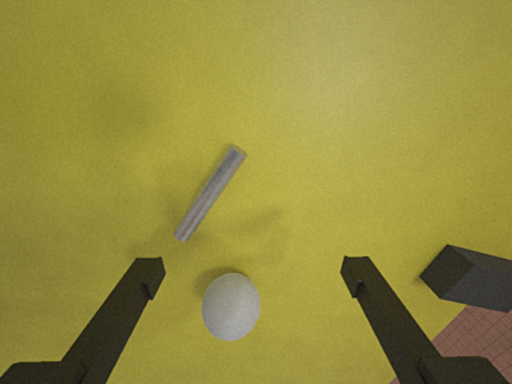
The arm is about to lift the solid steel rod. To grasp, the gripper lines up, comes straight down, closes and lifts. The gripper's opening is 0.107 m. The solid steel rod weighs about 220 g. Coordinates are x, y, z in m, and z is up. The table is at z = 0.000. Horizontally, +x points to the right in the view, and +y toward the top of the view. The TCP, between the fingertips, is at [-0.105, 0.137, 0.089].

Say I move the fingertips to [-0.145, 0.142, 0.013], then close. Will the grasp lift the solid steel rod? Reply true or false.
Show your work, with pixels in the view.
Open fingertips: [153, 200] and [267, 199]
Their height above the table: 0.013 m
Way in: clear.
The fingers overlap it by 0.006 m from their tips.
They meet a corner or a slope.
That's too steep for friction to hold.
Answer: false

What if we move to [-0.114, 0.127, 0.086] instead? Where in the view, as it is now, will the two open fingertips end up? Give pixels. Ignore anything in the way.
[154, 274] and [322, 273]

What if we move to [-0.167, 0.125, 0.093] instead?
[62, 286] and [239, 284]

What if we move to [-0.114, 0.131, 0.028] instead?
[183, 219] and [303, 218]

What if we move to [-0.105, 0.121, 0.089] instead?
[169, 284] and [336, 283]
